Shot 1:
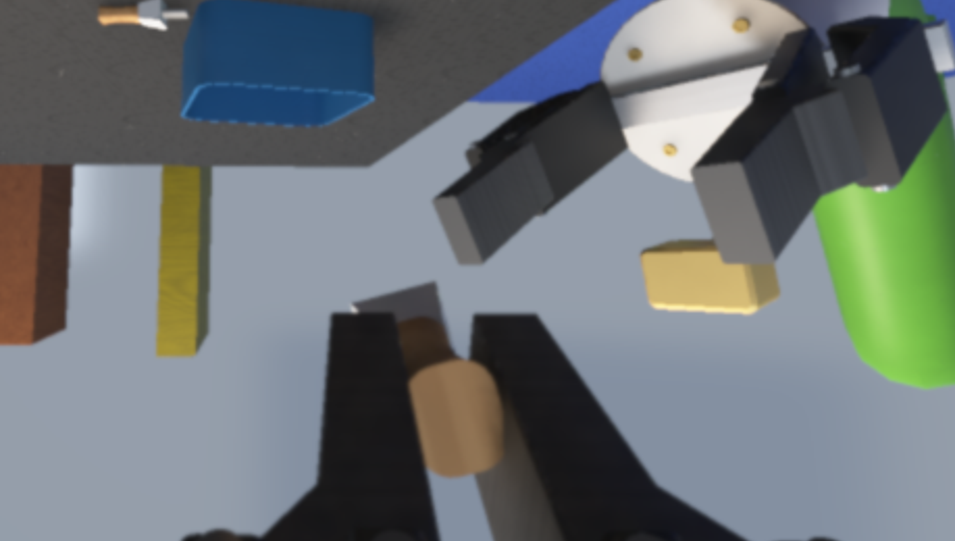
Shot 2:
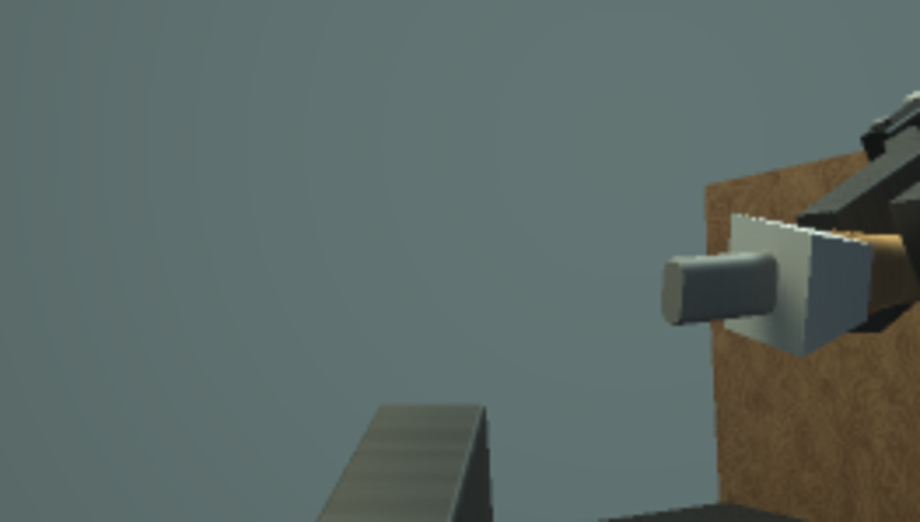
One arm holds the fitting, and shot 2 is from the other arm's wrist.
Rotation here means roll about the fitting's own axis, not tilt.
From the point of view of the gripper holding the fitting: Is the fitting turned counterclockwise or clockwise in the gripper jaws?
Counterclockwise

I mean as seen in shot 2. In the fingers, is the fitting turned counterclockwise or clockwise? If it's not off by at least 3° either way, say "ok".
Clockwise

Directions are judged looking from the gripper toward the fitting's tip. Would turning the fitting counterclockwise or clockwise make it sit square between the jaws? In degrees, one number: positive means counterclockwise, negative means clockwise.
-15

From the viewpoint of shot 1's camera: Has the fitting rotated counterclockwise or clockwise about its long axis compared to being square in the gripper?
Counterclockwise

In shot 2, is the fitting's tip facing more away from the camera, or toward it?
Toward
